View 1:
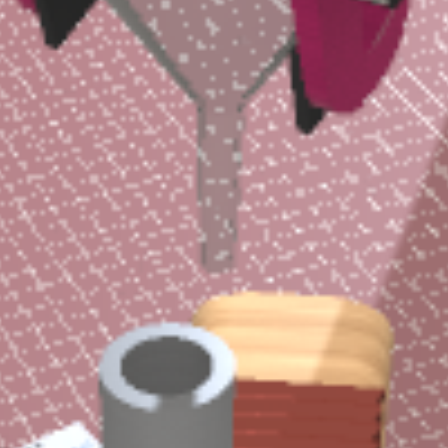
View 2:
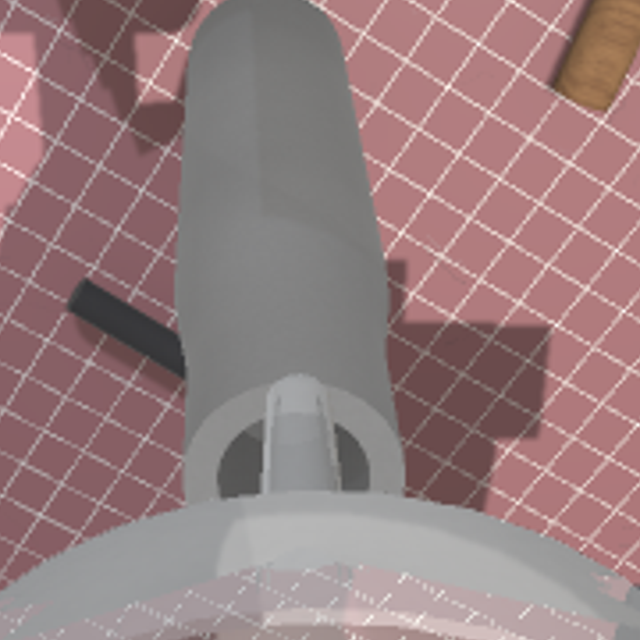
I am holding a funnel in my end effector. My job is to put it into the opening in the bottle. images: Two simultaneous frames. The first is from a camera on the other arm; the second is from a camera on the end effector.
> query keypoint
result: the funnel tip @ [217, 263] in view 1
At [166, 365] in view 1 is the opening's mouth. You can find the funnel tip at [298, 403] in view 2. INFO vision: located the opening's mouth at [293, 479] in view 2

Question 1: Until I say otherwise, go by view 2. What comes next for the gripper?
Move the funnel 14.1 mm away from the camera. Then push it straight in.
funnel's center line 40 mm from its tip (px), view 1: [222, 19]
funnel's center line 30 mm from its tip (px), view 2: [305, 600]
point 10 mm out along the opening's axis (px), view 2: [297, 537]
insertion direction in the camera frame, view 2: [0.01, -0.52, 0.85]
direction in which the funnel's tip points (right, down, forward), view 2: [0.04, -0.50, 0.87]
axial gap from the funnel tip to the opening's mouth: 10.5 mm
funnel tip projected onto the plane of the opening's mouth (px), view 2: [294, 347]
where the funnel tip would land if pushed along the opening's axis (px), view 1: [215, 317]

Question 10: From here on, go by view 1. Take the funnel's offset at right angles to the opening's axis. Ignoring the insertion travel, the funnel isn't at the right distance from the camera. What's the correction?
Bring it closer to the camera.

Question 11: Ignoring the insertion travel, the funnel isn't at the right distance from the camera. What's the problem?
It's too far from the camera.
